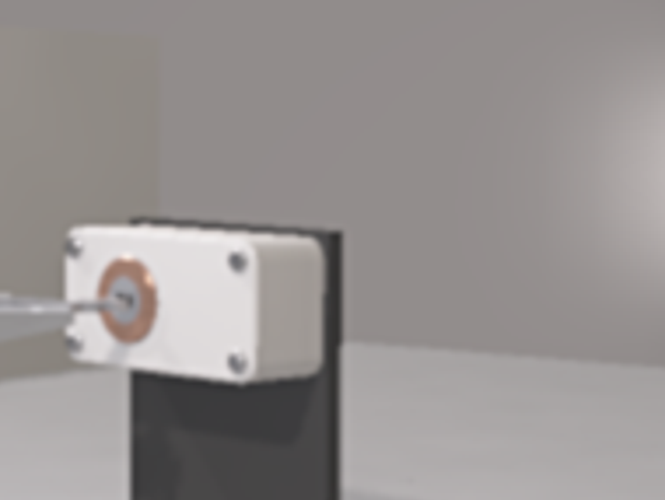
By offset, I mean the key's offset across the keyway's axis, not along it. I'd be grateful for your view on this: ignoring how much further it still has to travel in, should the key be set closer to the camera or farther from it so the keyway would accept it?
farther
